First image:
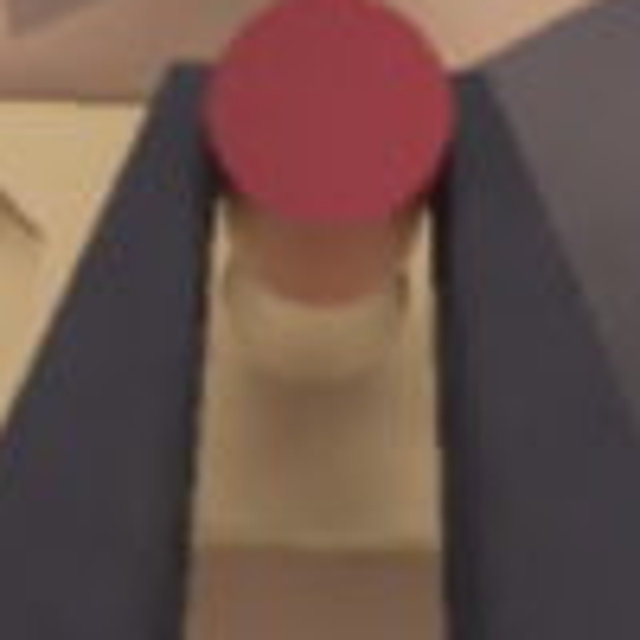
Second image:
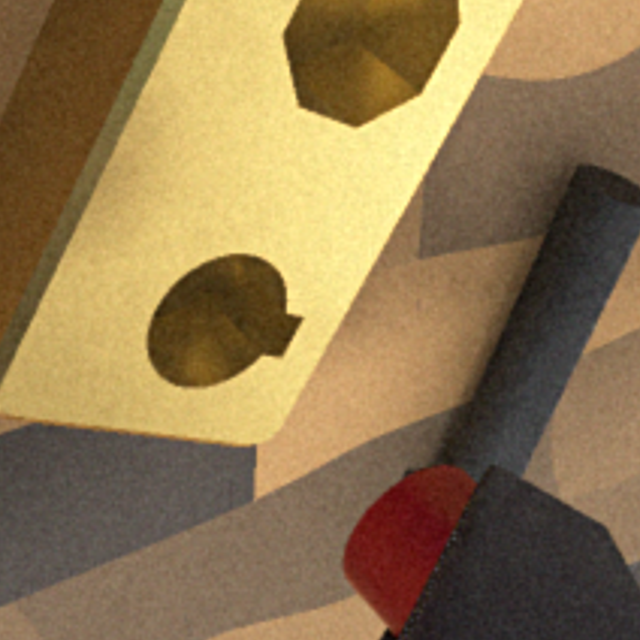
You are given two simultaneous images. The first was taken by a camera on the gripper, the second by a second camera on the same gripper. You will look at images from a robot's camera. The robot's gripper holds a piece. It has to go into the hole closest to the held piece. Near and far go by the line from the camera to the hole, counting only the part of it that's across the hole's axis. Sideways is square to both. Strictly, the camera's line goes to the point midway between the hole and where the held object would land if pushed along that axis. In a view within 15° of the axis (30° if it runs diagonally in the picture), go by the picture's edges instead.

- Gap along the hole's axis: 35.0 mm
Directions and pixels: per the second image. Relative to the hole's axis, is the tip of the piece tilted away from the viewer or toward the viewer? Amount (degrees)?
0°
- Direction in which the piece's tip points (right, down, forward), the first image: [-0.04, 0.32, 0.95]
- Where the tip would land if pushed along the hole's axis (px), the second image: (215, 322)
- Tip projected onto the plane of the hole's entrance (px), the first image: (315, 292)
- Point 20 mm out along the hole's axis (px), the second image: (324, 435)
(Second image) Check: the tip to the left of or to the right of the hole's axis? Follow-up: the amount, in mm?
0.2 mm left
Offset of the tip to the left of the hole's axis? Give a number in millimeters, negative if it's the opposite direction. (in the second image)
0.2
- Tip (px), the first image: (322, 207)
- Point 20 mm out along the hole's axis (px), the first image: (319, 242)
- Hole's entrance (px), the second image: (219, 322)
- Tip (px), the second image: (410, 530)
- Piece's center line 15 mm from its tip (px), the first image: (326, 160)
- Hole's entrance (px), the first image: (315, 287)
